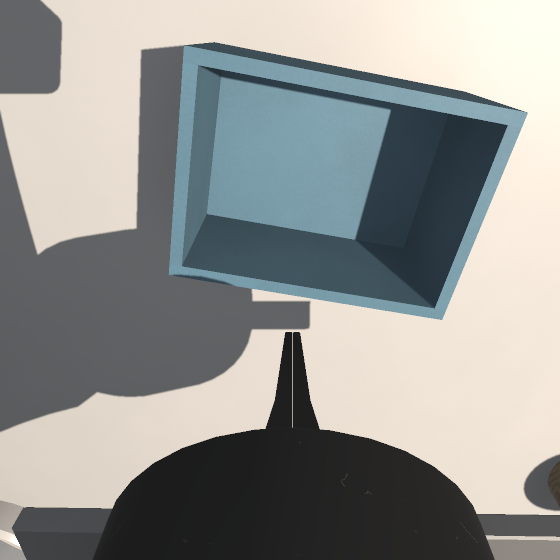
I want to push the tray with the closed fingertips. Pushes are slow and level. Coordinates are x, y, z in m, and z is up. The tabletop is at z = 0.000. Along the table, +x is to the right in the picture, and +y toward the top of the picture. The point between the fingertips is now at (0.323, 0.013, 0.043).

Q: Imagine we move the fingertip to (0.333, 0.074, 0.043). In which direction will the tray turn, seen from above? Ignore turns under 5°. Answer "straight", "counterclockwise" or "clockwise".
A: straight

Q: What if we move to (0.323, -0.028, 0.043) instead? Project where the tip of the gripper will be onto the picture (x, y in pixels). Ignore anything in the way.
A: (291, 425)
